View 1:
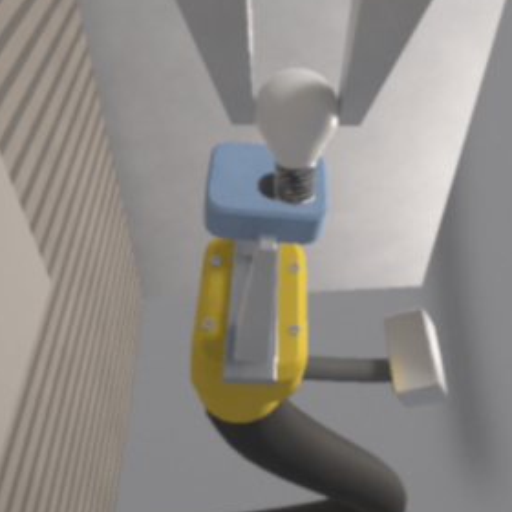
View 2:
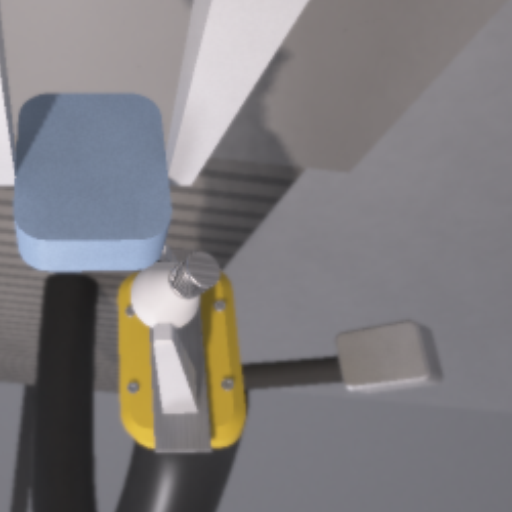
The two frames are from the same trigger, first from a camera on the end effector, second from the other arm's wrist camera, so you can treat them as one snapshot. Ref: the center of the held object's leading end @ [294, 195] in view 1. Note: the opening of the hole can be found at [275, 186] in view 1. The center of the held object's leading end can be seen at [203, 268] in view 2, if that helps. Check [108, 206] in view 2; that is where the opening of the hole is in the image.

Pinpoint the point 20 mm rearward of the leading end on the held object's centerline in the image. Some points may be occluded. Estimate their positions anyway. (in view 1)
[296, 132]
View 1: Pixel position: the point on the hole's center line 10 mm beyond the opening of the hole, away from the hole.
[278, 167]
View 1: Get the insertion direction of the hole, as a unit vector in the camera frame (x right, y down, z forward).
[-0.16, 0.70, 0.70]
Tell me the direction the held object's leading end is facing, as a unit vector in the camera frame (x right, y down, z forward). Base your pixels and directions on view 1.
[-0.03, 0.90, 0.44]
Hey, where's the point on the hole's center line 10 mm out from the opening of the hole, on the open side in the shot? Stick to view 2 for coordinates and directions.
[106, 226]
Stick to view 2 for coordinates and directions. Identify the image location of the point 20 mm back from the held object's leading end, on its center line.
[173, 289]
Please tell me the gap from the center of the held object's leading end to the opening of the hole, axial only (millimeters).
29.3
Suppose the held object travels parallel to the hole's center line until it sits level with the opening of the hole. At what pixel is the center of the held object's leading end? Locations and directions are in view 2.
[224, 215]
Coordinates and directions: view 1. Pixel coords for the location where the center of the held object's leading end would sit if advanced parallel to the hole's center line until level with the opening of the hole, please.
[282, 254]
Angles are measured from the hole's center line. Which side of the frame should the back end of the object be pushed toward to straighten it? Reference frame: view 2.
Right
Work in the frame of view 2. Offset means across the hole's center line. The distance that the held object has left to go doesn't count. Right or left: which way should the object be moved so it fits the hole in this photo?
left
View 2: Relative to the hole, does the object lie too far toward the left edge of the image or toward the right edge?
It lies too far toward the right edge.
